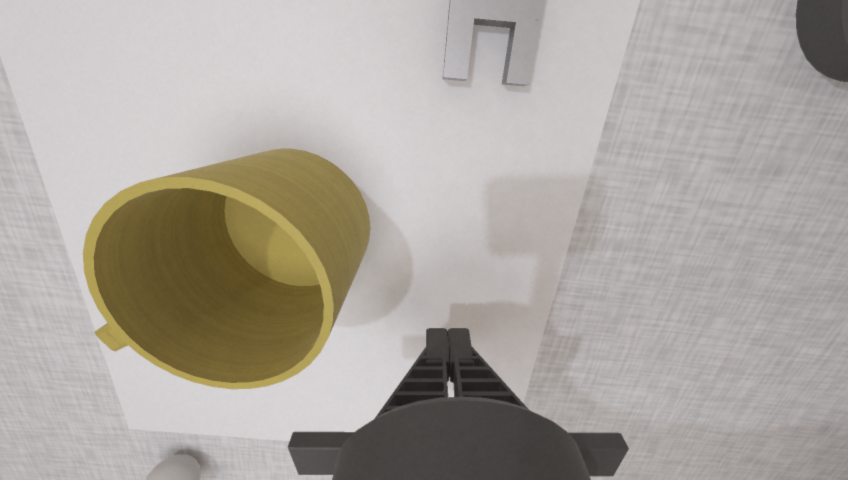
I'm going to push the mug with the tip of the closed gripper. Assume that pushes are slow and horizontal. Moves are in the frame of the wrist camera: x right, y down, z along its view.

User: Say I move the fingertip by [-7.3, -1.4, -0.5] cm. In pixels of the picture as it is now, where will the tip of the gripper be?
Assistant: [298, 313]

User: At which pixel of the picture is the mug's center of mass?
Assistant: [262, 250]

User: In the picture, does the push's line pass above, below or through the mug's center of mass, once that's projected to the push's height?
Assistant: Below it

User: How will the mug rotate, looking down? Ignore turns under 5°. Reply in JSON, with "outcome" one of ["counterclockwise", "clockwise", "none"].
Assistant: {"outcome": "clockwise"}

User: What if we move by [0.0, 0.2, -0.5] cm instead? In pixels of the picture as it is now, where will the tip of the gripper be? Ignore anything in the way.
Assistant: [447, 344]

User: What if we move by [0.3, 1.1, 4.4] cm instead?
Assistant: [446, 334]
